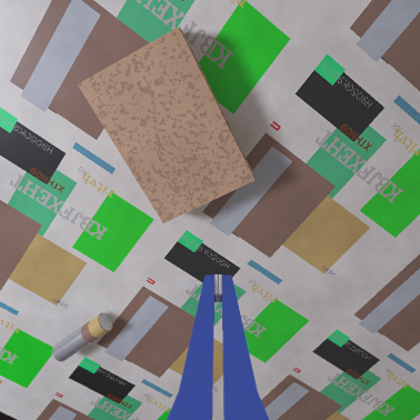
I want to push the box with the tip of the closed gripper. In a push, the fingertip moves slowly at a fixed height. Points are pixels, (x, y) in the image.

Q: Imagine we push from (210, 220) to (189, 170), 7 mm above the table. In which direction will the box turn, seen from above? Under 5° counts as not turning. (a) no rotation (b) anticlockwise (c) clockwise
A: a
